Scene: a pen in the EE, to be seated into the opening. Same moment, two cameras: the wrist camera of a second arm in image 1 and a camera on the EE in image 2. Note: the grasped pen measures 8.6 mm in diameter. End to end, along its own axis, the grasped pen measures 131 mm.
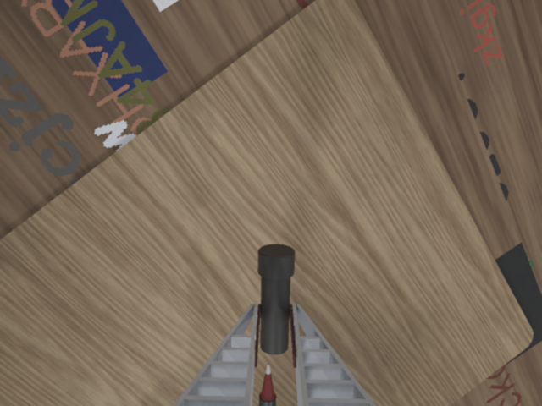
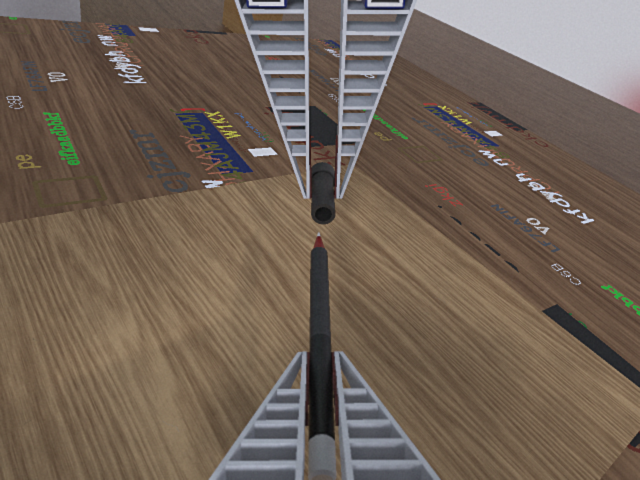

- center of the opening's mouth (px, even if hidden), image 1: (274, 346)
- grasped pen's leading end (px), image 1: (268, 364)
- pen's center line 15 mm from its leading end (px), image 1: (267, 390)
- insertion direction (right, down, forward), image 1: [0.02, -0.97, -0.25]
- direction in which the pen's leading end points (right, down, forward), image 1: [0.02, -0.97, -0.25]
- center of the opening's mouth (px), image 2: (323, 214)
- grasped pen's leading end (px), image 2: (318, 233)
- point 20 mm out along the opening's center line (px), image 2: (323, 235)
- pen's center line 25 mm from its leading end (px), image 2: (319, 262)
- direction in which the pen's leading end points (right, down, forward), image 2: [-0.01, -0.58, 0.82]
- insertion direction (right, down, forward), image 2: [-0.01, -0.58, 0.82]
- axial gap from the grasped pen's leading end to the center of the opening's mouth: 13 mm
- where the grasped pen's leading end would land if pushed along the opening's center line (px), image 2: (318, 220)
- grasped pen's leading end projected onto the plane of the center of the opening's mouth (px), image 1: (268, 341)
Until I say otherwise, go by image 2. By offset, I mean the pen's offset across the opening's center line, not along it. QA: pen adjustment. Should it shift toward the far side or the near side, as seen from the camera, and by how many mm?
Near side, 4 mm
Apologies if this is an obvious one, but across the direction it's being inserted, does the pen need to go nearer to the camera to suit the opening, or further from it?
nearer
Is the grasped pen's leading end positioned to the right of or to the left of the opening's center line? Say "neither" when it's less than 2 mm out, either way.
left
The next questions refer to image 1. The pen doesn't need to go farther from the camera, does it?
No, it doesn't.
